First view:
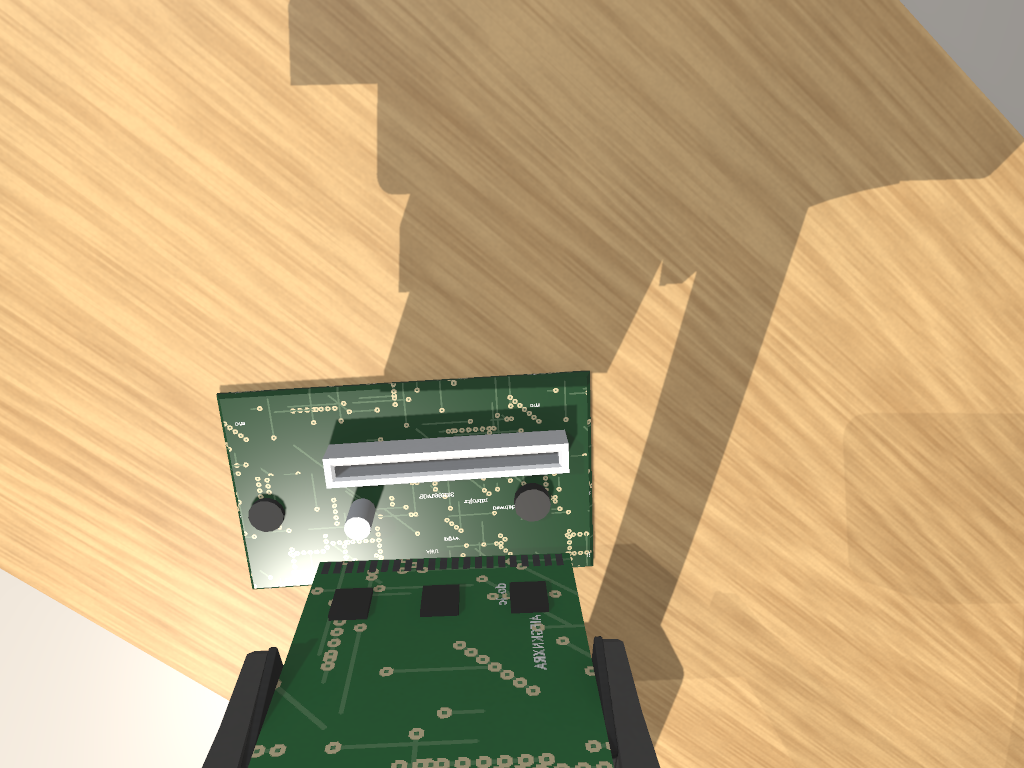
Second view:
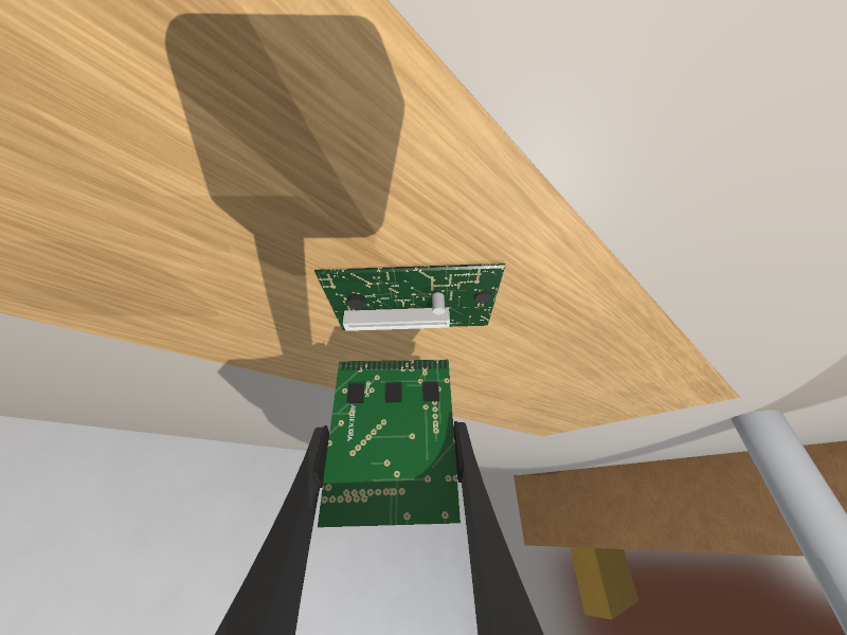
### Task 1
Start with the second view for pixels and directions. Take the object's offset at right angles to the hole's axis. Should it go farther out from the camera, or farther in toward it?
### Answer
Farther out from the camera, 8.1 mm.
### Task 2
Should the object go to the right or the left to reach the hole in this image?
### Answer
The right
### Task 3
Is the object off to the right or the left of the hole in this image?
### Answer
The left
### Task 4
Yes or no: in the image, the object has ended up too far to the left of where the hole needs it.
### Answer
Yes
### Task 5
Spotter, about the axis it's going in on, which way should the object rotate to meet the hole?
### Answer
Counterclockwise
